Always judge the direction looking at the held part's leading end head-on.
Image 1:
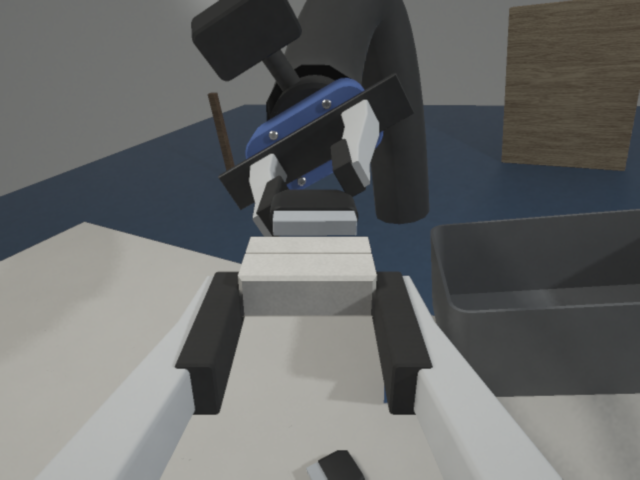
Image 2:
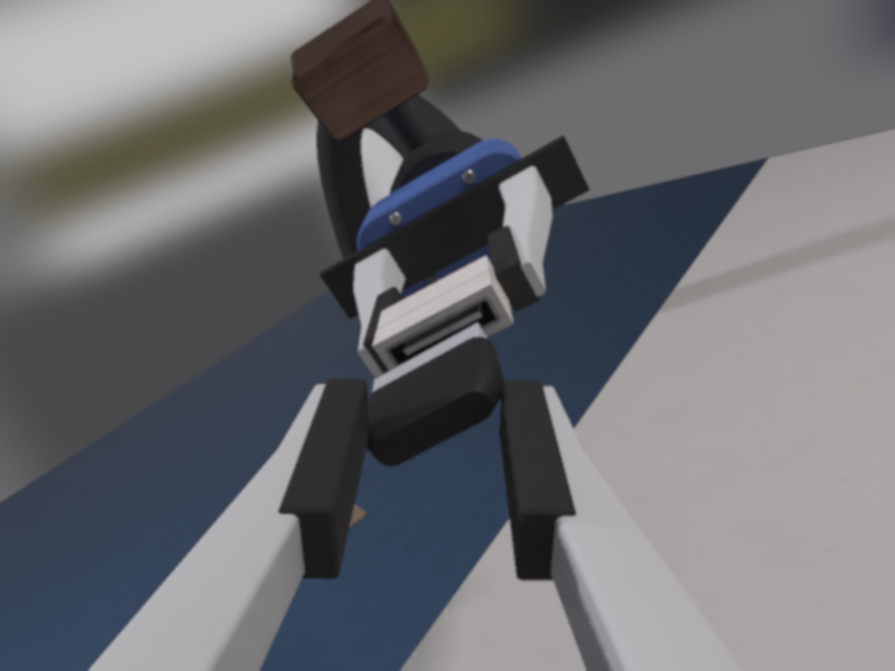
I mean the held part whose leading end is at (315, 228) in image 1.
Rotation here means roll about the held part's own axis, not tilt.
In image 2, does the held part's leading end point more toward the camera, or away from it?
Away
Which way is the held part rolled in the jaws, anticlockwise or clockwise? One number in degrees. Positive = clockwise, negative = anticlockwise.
31
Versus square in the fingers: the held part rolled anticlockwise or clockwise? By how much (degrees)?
31° clockwise
